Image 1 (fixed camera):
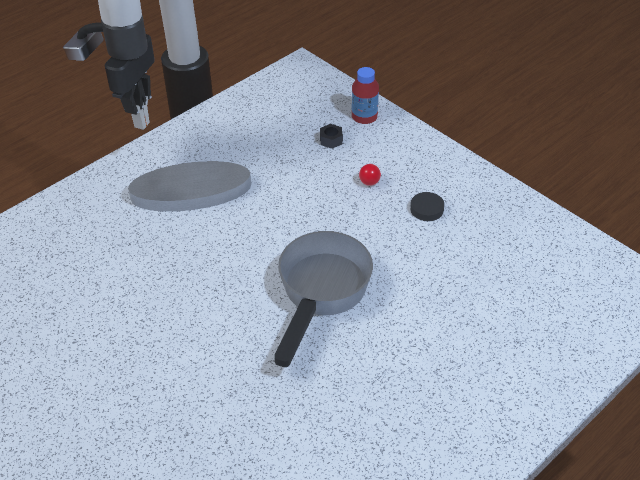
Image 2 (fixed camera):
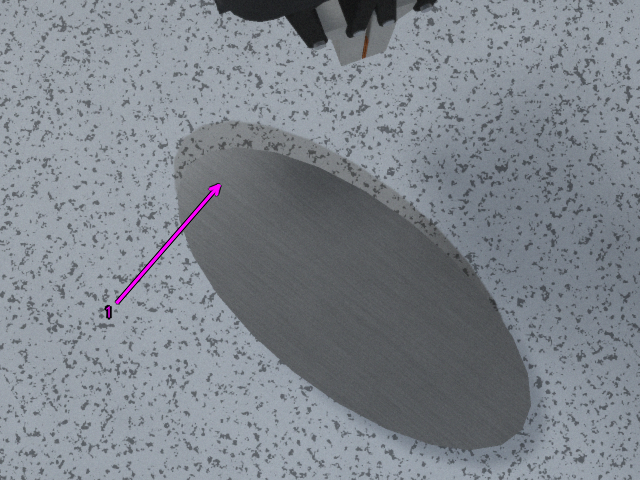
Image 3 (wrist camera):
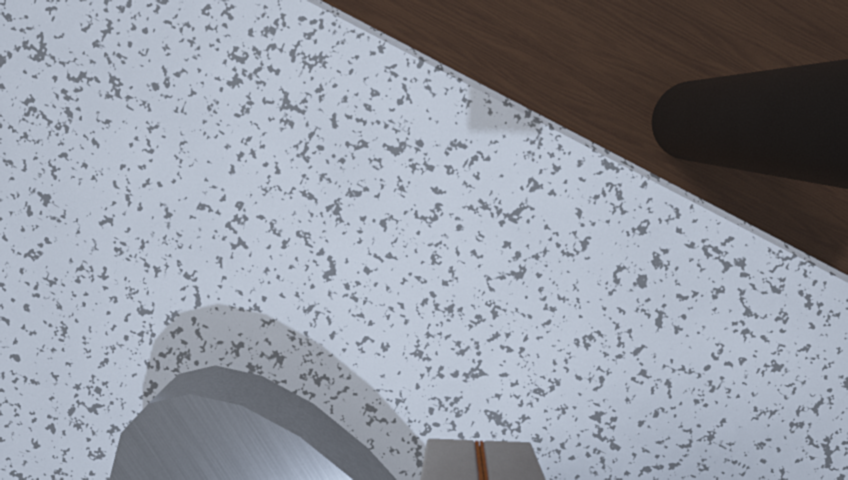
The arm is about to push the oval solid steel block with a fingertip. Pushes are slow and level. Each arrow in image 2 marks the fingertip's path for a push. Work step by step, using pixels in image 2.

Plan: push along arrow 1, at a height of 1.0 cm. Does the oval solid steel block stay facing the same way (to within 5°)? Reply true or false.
Center of mass: (351, 297)
Path: (117, 302) to (218, 185)
Looking along the push, its line passes 8.5 cm left of the center of mass.
Pushing on the left turns it clockwise.
Answer: false
